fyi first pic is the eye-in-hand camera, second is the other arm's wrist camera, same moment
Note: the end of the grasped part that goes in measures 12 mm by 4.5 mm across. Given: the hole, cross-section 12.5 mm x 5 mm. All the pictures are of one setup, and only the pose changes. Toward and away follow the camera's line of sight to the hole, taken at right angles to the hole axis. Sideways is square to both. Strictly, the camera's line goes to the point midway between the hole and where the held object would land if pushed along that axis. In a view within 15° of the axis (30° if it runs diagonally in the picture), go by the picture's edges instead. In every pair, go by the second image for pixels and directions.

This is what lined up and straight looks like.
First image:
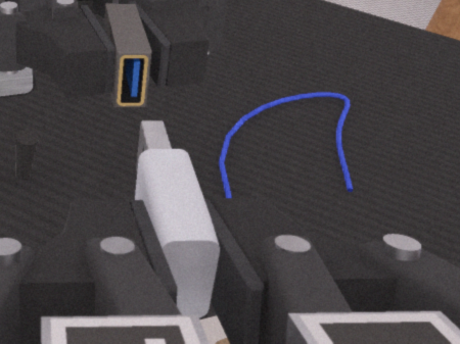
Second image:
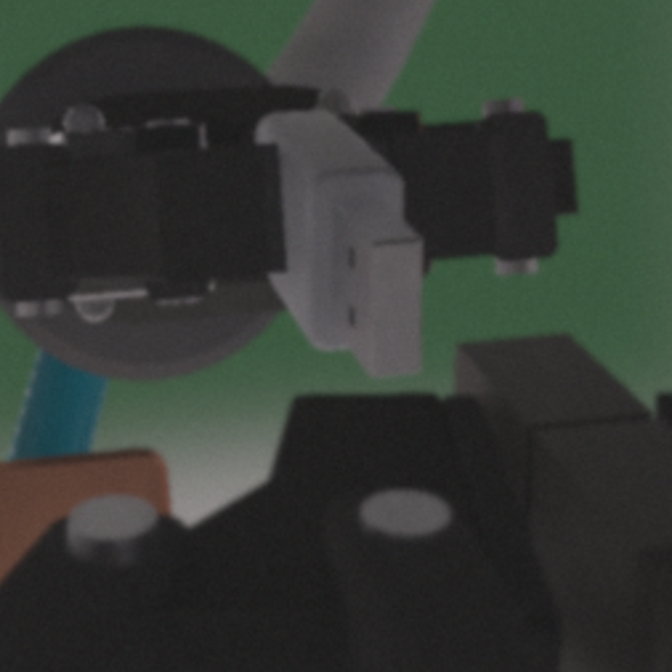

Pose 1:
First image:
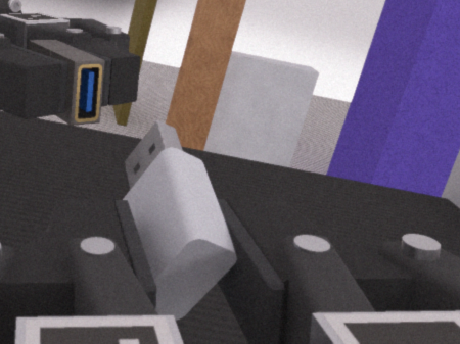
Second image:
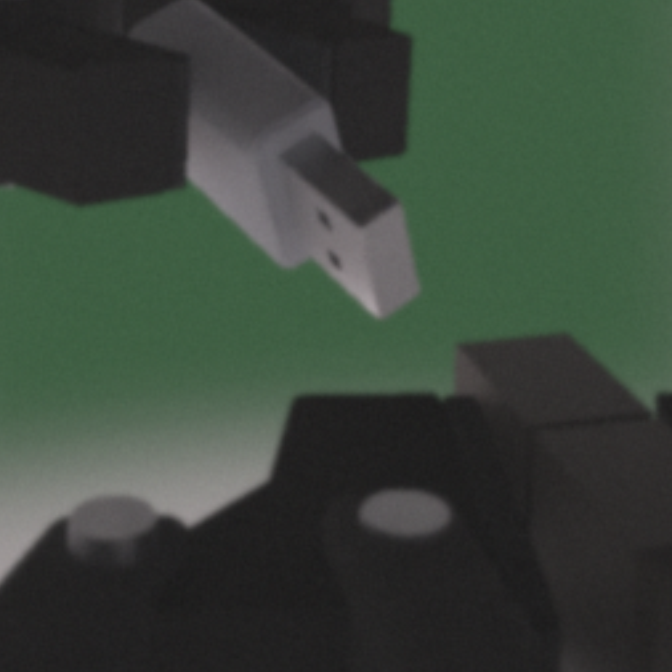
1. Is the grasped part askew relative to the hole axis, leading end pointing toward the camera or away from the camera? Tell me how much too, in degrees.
Away, 28°
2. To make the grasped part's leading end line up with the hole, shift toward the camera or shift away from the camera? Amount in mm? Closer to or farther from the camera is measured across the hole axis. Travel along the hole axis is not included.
Away, 3.0 mm
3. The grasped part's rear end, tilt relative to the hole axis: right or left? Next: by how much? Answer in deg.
Left, 6°
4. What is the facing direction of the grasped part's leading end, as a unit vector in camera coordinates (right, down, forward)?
[0.55, 0.43, -0.71]

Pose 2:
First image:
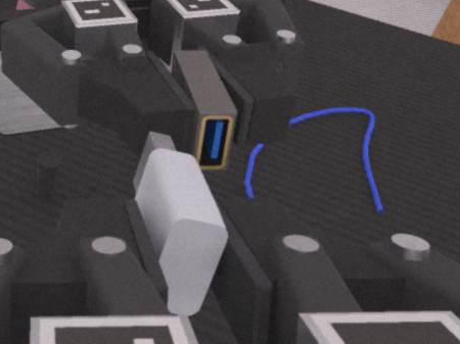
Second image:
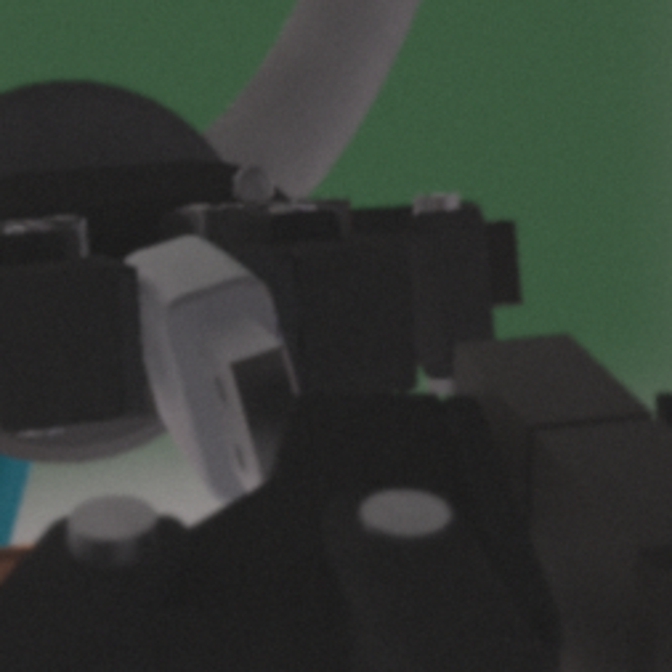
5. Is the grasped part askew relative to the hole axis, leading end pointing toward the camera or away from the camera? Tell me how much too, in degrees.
Toward, 7°
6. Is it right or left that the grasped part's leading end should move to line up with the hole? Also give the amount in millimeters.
Right, 12.9 mm
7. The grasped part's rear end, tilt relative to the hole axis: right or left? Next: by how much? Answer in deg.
Left, 6°
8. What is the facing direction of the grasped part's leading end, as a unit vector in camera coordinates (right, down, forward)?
[0.22, 0.02, -0.97]

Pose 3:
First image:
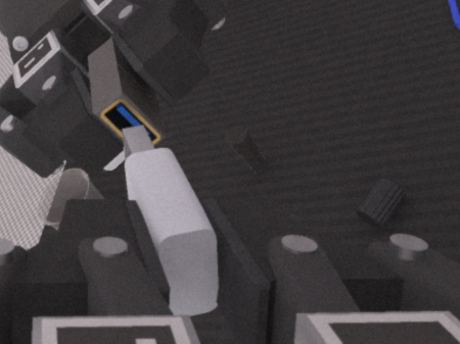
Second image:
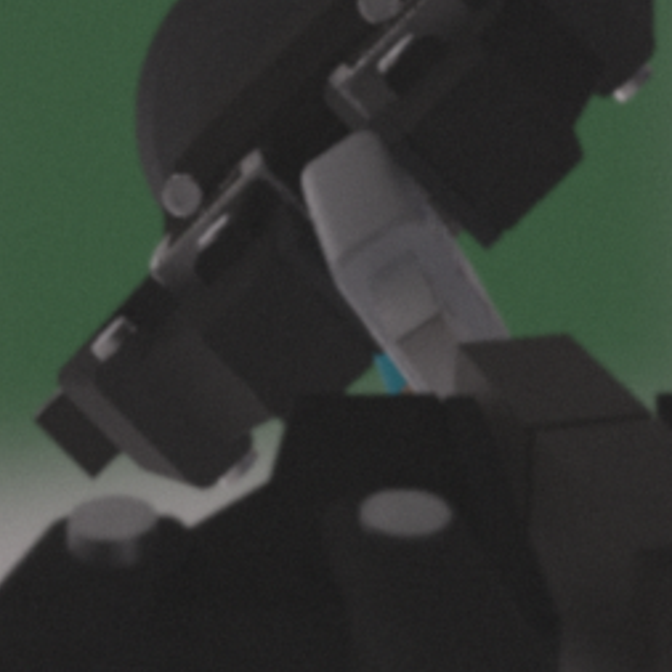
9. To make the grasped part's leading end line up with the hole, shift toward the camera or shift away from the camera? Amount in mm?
Toward, 0.1 mm
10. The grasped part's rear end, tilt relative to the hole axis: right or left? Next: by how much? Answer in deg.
Right, 8°
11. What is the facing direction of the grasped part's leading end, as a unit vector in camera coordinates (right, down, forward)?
[0.09, 0.25, -0.96]
